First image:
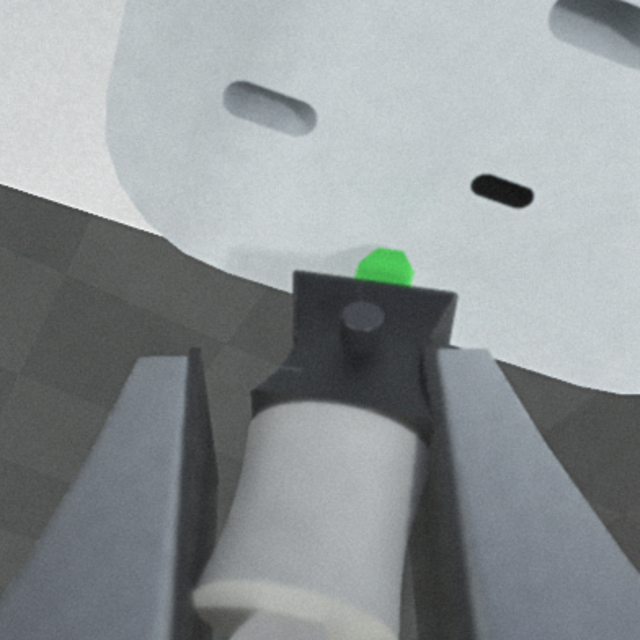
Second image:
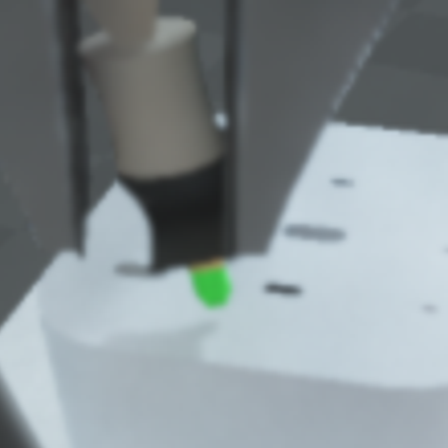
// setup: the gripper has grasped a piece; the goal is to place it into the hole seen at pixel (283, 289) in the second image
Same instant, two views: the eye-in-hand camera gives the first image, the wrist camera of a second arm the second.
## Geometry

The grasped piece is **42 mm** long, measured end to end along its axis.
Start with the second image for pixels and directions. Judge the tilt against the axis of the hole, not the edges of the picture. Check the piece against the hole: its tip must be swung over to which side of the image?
Left

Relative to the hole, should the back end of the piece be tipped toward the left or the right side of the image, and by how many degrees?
Toward the right side, 8 degrees

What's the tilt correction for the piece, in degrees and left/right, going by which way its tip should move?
8° left

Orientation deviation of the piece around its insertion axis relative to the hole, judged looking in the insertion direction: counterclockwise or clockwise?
counterclockwise

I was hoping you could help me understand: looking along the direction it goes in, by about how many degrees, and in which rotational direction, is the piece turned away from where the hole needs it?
21° counterclockwise

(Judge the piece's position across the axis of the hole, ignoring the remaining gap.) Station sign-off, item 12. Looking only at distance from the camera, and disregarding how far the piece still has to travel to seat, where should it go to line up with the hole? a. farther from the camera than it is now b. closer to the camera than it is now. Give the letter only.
a

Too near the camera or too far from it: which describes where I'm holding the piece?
Too near the camera.

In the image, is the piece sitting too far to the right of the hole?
No

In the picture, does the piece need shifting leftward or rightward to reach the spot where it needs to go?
It needs shifting rightward.

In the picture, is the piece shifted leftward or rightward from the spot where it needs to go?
It's shifted leftward.
